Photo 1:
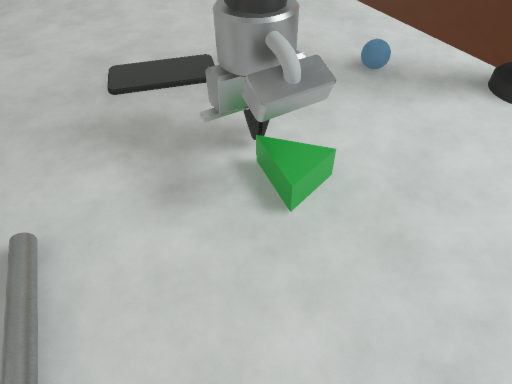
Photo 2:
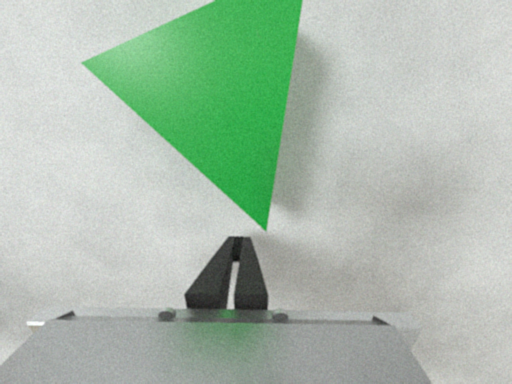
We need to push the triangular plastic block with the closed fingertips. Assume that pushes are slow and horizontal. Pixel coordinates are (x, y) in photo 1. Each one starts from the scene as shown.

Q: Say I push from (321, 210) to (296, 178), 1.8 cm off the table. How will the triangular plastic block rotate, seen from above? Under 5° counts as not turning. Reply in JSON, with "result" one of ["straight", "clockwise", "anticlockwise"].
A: {"result": "clockwise"}

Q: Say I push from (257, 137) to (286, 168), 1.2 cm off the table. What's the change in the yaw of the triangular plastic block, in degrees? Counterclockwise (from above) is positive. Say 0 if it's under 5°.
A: 38

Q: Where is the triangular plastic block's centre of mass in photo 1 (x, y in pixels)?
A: (293, 168)

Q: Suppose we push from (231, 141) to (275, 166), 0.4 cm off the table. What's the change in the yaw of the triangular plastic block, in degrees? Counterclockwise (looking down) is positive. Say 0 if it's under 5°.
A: 0

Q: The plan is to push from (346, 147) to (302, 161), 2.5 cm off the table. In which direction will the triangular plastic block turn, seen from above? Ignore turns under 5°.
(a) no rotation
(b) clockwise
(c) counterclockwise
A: b

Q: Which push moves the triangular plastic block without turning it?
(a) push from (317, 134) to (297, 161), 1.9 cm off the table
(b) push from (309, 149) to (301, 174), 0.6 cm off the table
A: (a)
